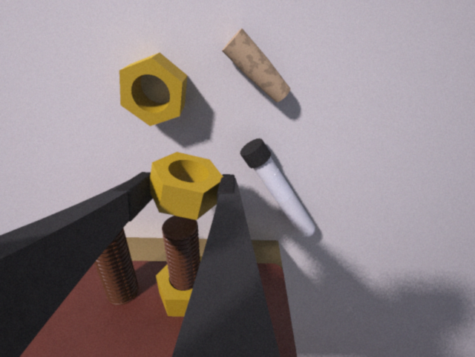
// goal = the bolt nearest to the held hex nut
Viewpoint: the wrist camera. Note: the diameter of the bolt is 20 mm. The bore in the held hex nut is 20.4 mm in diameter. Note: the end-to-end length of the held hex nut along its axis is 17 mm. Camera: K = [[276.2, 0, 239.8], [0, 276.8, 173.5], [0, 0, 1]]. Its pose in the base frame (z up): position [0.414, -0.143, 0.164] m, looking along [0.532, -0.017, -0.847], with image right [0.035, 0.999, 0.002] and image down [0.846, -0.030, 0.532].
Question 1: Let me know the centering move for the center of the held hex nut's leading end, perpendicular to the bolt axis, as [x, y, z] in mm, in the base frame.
[-0.1, -2.1, 6.4]

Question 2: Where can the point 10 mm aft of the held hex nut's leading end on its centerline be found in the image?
(186, 181)

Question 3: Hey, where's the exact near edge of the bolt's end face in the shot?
(180, 236)

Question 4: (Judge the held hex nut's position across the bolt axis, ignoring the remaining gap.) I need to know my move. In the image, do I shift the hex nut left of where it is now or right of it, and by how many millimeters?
Left of it, 3.5 mm

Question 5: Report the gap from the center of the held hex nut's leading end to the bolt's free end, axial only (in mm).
14.3

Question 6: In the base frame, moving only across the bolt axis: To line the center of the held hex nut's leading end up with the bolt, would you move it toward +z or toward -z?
+z

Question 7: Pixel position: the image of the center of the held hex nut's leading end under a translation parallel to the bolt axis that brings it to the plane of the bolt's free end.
(185, 217)

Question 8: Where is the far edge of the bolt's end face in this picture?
(178, 214)

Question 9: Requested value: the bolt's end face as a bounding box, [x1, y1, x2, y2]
[162, 214, 196, 237]

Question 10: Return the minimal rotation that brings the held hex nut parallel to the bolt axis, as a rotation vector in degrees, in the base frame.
[0, 0, 13]

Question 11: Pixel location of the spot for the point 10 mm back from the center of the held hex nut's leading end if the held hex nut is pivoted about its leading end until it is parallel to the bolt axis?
(182, 181)

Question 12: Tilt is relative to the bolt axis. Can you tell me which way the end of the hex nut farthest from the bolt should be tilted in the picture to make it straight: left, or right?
Left

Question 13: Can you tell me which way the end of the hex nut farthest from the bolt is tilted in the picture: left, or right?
Right

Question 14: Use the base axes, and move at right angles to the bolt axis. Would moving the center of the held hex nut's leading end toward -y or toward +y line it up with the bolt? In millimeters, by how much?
2.1 mm -y

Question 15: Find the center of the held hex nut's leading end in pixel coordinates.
(183, 196)

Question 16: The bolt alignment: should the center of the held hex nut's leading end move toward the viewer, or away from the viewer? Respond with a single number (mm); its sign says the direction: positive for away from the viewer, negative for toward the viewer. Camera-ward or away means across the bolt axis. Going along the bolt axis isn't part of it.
-5.7

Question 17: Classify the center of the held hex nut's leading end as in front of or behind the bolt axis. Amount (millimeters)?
5.7 mm behind

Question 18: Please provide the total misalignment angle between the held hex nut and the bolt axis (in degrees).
13
